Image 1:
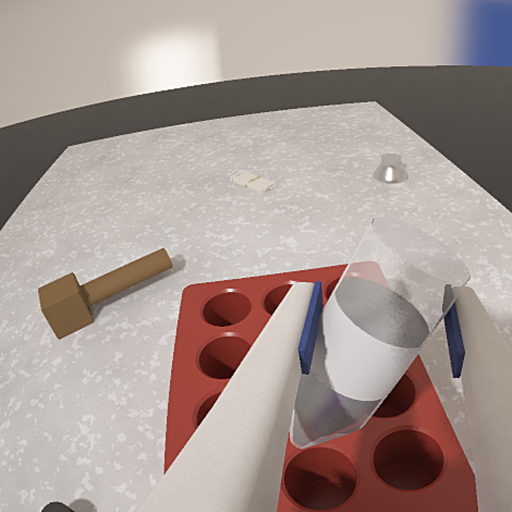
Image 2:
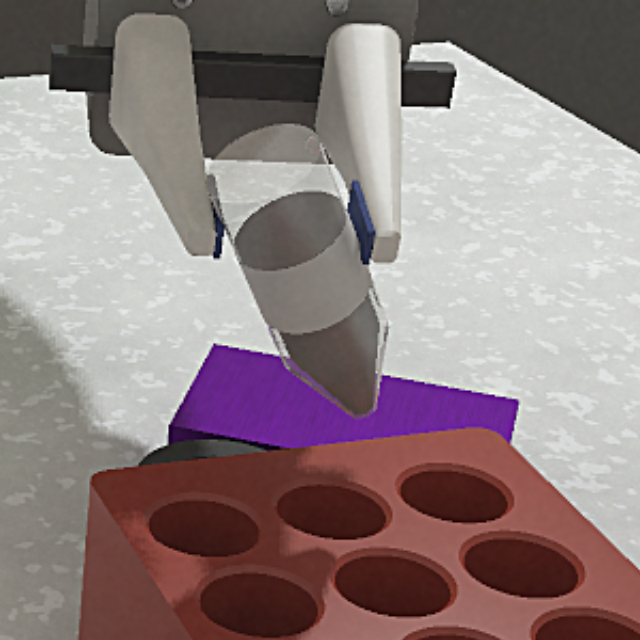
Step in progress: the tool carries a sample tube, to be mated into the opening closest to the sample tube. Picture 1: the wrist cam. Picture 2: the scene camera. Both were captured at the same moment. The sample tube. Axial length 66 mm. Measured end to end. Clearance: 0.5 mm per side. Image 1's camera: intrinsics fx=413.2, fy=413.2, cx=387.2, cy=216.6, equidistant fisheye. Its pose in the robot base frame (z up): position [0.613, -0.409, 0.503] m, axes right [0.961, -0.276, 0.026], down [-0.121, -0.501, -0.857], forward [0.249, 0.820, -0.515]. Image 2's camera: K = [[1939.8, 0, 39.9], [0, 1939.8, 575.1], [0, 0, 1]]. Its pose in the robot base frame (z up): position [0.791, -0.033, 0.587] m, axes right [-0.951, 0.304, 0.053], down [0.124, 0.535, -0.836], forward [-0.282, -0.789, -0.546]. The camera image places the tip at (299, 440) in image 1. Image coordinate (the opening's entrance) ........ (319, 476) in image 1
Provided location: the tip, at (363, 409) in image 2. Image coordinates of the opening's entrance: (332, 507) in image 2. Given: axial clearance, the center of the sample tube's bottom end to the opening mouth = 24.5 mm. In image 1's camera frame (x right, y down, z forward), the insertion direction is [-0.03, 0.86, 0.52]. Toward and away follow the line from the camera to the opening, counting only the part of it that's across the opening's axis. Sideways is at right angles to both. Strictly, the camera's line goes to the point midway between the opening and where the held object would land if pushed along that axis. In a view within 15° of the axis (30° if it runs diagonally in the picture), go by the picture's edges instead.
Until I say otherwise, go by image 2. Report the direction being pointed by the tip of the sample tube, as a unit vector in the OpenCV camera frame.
[0.39, 0.64, 0.66]
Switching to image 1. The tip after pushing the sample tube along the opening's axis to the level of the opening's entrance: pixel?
(310, 474)
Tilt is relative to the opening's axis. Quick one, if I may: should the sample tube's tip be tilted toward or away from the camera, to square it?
Away
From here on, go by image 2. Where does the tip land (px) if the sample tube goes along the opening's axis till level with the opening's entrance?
(346, 509)
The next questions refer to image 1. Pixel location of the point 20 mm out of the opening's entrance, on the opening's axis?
(312, 449)
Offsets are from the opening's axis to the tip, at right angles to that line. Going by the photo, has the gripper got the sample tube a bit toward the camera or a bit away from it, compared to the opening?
A bit away from the camera, 1.5 mm.
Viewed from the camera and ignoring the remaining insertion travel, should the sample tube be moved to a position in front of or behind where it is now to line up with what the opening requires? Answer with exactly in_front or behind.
in_front
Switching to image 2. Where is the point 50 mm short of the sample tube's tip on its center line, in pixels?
(289, 228)
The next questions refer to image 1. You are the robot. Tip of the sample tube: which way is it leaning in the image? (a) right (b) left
b
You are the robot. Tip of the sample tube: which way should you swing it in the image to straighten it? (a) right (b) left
a
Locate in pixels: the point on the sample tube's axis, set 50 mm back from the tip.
(384, 308)
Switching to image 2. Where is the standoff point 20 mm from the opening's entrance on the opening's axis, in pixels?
(344, 426)
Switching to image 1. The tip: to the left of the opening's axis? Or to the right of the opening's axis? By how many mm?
Left, 2.8 mm
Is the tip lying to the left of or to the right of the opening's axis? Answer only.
Left
